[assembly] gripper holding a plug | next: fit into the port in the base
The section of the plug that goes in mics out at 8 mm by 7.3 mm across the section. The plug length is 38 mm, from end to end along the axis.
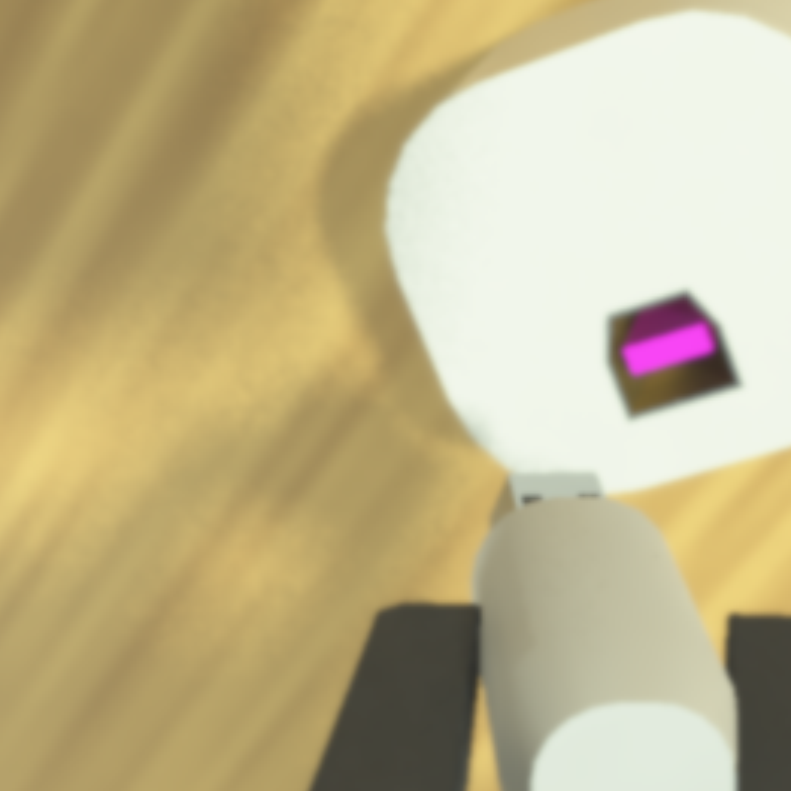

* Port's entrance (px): (666, 353)
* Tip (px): (551, 524)
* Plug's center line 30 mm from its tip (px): (610, 723)
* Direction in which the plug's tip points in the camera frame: [-0.04, -0.34, 0.94]
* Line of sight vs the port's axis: 21.2°
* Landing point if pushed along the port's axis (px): (611, 379)
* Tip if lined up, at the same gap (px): (614, 496)
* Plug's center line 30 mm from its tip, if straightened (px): (447, 771)

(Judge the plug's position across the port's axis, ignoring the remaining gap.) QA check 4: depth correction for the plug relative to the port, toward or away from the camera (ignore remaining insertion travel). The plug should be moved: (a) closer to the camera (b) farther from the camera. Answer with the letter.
a

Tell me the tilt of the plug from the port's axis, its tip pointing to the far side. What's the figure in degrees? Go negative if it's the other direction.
10.7

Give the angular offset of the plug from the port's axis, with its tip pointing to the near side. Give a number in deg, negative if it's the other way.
-10.7

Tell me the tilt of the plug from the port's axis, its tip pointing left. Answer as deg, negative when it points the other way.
13.0

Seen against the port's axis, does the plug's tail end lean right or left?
Right

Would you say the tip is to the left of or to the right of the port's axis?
Left

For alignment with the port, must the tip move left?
No

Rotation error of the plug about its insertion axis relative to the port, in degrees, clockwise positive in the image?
+21.7
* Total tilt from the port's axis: 16.8°
